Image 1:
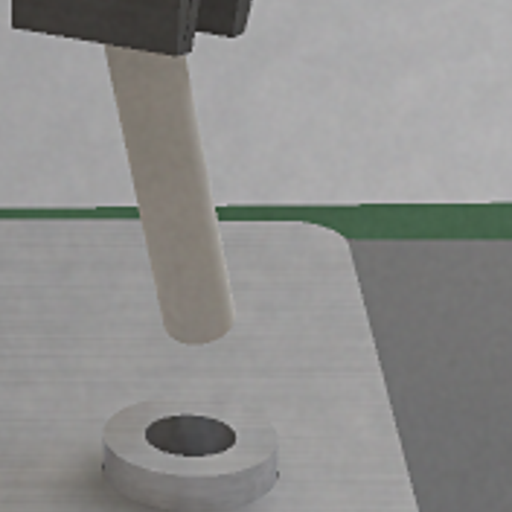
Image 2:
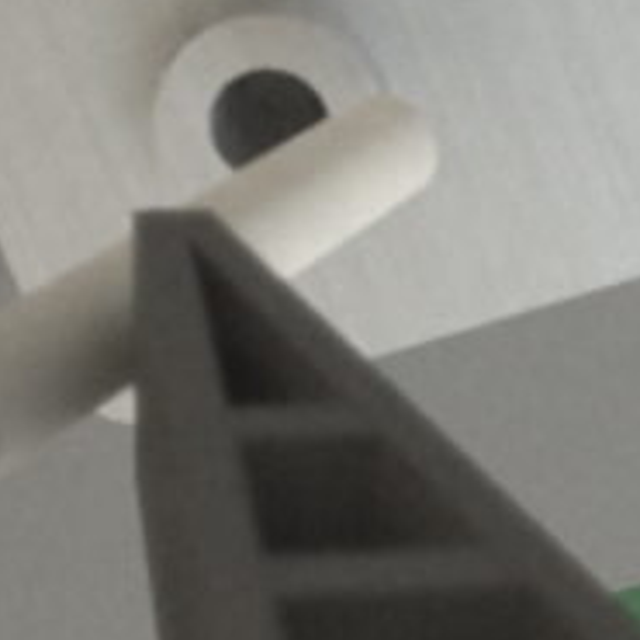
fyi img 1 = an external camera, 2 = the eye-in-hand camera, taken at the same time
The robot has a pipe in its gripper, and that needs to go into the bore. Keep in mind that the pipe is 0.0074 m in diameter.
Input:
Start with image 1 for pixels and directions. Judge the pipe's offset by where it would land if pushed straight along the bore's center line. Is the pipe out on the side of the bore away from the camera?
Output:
Yes

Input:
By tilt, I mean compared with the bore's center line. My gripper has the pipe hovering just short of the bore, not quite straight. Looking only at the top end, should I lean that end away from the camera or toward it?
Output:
Away from the camera.

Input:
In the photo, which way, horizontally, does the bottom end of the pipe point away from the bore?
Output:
Right

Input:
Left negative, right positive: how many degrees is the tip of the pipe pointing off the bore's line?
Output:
9°

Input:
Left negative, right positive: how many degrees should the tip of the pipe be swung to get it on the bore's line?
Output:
-9°
